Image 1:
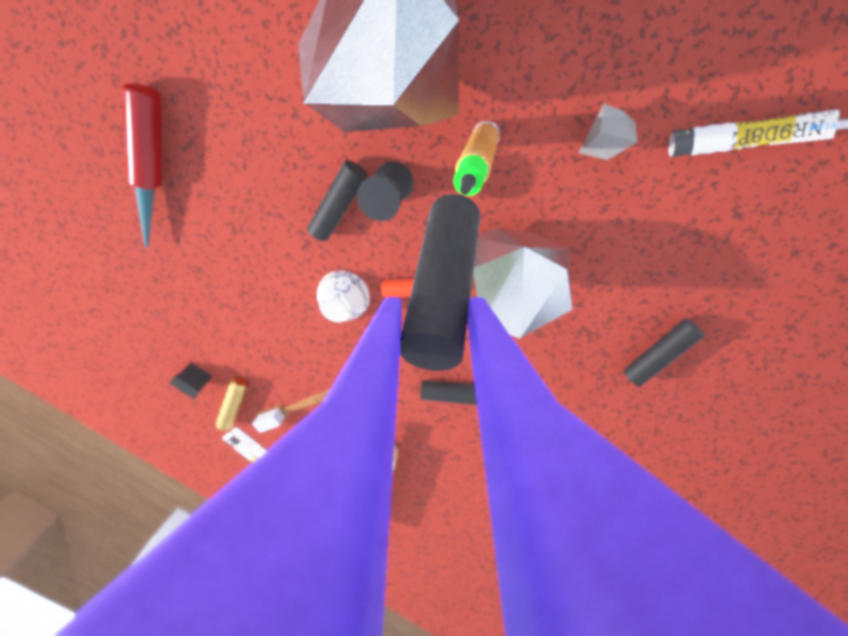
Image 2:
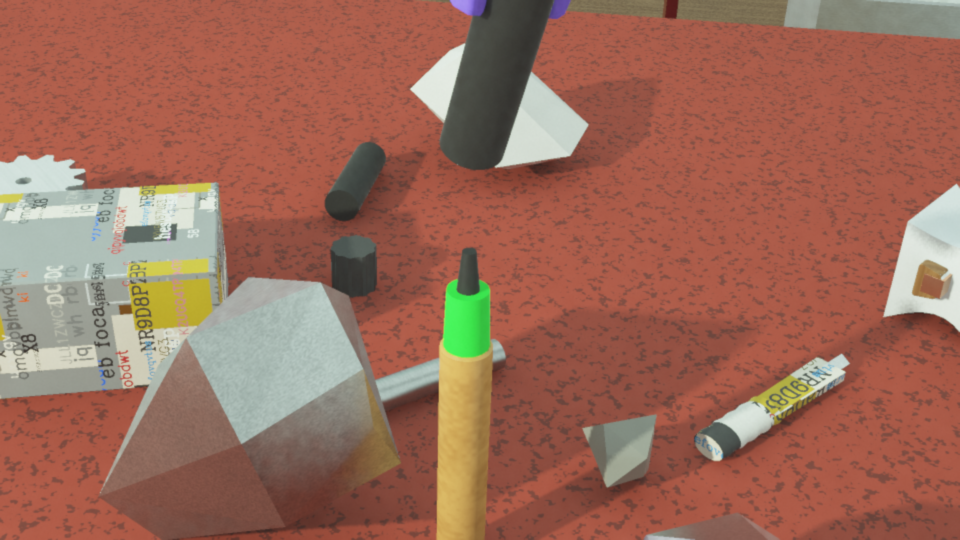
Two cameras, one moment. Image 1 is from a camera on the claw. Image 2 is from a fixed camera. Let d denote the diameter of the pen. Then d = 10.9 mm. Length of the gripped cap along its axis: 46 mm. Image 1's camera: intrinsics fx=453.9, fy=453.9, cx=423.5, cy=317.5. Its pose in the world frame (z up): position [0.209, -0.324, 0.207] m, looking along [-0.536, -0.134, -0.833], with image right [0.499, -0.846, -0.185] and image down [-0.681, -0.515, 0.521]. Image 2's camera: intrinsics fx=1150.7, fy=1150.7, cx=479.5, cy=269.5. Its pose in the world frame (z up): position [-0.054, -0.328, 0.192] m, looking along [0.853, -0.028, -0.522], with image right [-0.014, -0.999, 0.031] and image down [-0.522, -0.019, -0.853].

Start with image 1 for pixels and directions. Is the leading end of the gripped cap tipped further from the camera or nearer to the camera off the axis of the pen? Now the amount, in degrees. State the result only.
18 degrees nearer
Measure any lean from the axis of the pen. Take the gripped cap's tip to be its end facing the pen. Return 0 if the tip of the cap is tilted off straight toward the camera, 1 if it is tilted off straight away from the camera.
0
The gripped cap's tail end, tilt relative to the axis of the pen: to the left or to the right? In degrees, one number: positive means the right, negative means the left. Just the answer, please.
7
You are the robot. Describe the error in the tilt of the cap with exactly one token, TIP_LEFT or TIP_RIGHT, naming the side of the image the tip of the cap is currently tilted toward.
TIP_LEFT
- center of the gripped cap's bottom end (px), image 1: (455, 214)
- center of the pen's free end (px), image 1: (465, 189)
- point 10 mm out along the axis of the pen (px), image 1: (461, 199)
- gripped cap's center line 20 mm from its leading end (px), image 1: (445, 266)
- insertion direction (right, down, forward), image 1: [0.19, -0.52, 0.83]
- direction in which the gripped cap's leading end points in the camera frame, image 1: [0.16, -0.78, 0.61]
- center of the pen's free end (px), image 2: (469, 251)
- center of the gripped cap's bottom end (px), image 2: (471, 147)
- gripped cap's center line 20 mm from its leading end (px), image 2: (493, 74)
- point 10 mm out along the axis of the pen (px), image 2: (470, 211)
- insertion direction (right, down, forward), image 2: [-0.03, 0.85, 0.52]
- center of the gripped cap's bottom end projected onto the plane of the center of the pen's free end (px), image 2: (468, 250)
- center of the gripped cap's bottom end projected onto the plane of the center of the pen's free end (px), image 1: (465, 188)
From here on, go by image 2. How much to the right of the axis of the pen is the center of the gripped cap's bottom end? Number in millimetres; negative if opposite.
-0.2
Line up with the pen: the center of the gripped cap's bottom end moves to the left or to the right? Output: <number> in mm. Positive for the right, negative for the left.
0.2
